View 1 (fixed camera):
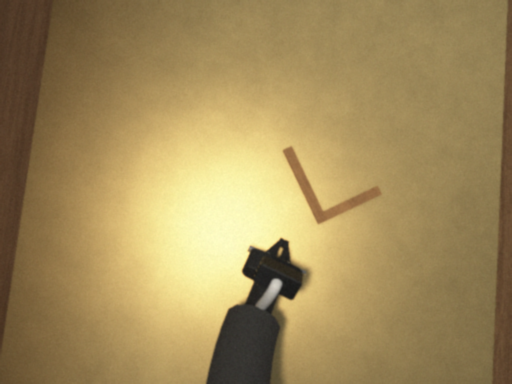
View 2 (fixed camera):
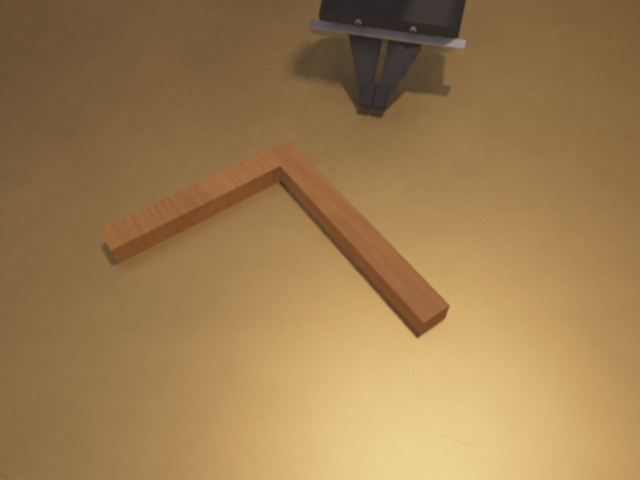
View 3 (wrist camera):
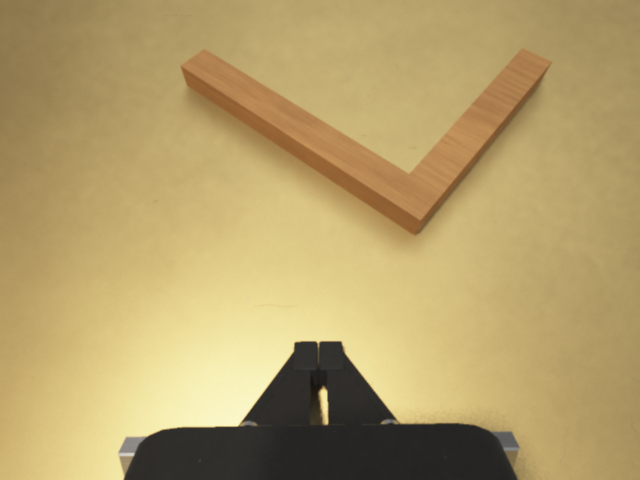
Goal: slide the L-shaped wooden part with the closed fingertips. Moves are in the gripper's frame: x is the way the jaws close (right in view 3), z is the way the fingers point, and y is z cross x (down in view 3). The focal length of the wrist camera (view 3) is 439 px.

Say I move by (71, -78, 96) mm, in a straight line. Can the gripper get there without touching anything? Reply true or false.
false
